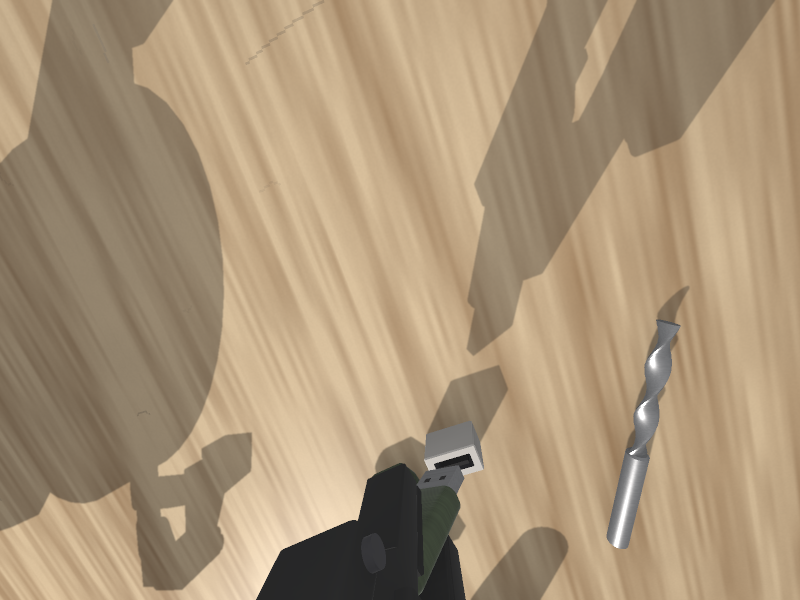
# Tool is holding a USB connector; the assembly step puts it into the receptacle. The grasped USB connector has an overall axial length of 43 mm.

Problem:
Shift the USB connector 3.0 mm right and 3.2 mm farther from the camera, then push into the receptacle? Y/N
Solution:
No. Tilt the USB connector's tail end 20° right and 4° farther from the camera, pivoting on its tip. Turn it 5° clockwise, as seen from its tail end. Then make that move, and push it straight in.
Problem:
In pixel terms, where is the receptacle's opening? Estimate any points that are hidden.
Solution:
x=454, y=464
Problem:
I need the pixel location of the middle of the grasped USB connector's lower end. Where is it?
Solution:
x=444, y=474
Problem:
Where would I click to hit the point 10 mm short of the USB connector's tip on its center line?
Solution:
x=432, y=495
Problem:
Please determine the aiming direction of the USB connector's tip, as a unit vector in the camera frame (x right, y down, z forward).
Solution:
[0.42, -0.18, 0.89]
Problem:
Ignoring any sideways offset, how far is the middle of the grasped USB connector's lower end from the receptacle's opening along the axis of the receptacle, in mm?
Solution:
8.6 mm
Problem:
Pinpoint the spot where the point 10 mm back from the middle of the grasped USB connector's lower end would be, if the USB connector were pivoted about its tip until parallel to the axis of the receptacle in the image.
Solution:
x=444, y=499
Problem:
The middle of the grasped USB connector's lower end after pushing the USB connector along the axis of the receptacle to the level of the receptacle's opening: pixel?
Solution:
x=444, y=456
